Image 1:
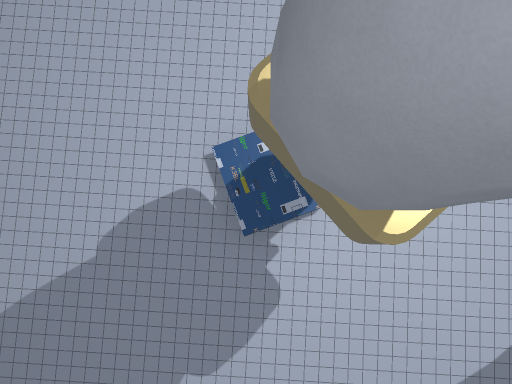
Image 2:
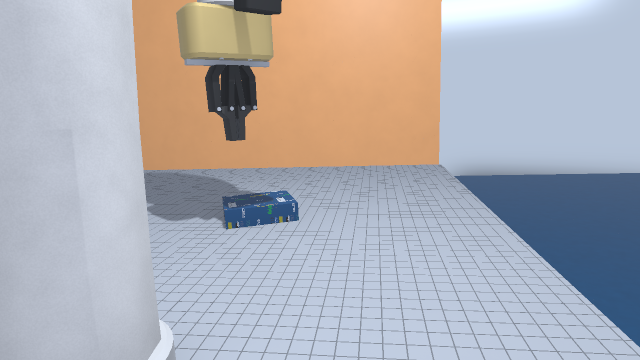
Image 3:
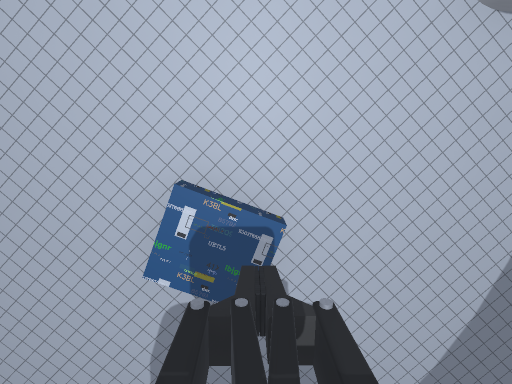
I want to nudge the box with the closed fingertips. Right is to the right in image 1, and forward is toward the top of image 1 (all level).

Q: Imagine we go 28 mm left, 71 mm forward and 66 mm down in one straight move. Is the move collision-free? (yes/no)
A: yes
